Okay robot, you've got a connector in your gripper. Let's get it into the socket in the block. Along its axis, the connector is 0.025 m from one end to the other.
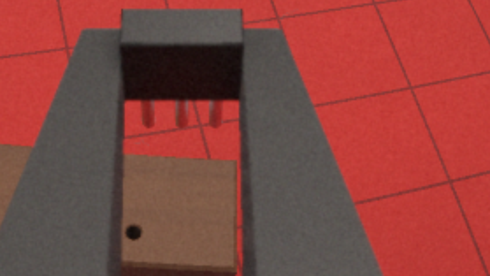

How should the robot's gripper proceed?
Tilt the connector's top 4.1° right, pivoting on its tip. Move the connector 11.2 mm left and 0.8 mm away from the camera. Then slide it straight in.
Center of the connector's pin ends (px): [181, 122]
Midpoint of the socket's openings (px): [107, 230]
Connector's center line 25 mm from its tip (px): [181, 26]
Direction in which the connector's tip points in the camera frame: [0.00, 0.66, 0.75]
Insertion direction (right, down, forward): [-0.07, 0.66, 0.75]
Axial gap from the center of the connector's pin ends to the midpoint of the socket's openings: 44.4 mm
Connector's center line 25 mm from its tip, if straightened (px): [195, 25]
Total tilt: 4.2°
